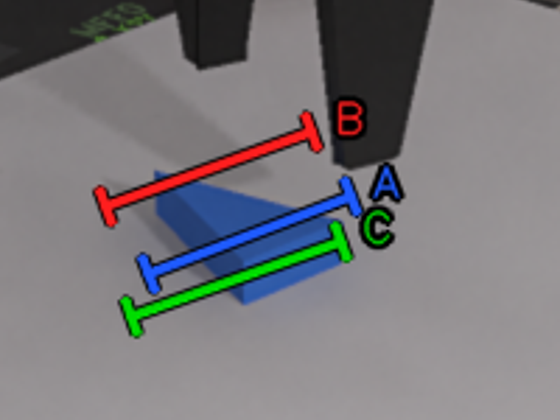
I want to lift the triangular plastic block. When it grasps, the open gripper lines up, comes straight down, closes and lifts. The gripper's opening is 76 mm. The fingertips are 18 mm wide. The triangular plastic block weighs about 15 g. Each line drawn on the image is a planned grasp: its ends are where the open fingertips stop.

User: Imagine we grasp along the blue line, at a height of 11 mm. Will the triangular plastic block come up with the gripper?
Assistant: Yes
